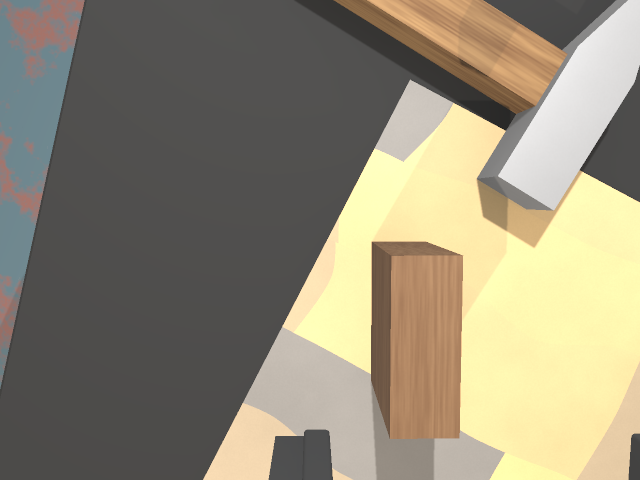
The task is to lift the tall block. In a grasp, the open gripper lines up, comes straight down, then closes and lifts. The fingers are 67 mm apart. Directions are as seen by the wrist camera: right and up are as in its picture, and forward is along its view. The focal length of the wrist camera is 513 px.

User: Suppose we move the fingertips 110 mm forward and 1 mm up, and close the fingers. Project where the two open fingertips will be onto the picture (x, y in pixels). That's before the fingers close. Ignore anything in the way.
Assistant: (324, 359) and (476, 361)

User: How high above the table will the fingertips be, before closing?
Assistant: 24 mm

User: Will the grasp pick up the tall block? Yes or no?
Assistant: Yes
